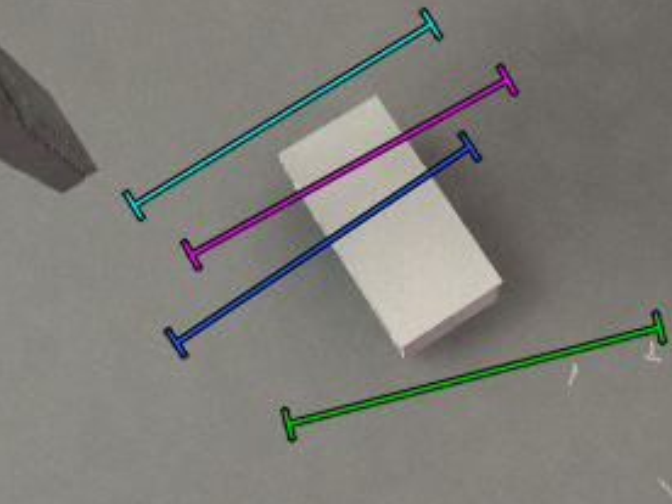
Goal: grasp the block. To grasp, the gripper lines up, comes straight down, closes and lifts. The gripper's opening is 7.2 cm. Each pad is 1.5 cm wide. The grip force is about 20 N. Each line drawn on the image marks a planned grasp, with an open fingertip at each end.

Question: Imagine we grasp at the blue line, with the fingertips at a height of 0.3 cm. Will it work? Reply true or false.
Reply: true
